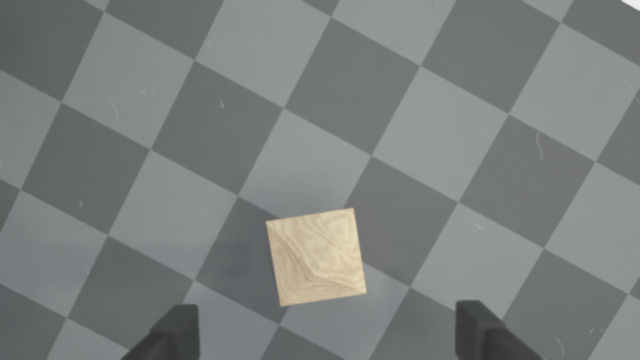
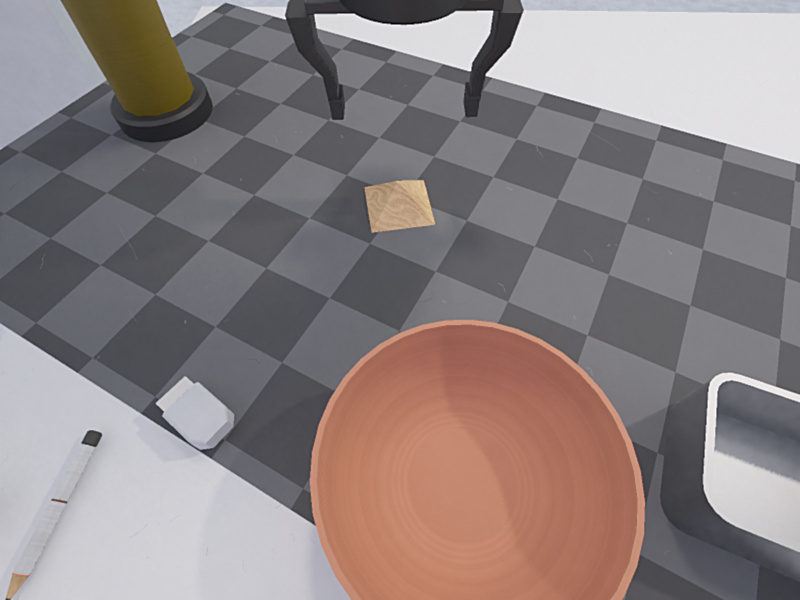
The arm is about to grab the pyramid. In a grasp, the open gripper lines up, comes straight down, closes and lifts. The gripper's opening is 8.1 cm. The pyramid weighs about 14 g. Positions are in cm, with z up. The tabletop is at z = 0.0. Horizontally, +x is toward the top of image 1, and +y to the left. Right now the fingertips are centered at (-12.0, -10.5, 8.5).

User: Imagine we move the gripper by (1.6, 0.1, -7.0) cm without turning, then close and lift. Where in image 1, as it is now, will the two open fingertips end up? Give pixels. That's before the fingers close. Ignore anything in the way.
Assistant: (247, 231) and (398, 229)

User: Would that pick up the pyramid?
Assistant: No.

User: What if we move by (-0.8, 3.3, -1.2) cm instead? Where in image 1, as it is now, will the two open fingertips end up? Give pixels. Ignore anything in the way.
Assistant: (123, 334) and (348, 331)

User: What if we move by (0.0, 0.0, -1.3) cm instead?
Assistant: (213, 311) and (437, 307)

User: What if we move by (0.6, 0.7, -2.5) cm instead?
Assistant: (207, 282) and (411, 279)

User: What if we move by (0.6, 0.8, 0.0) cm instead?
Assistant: (175, 313) and (430, 310)

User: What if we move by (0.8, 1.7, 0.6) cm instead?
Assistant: (134, 315) and (405, 311)
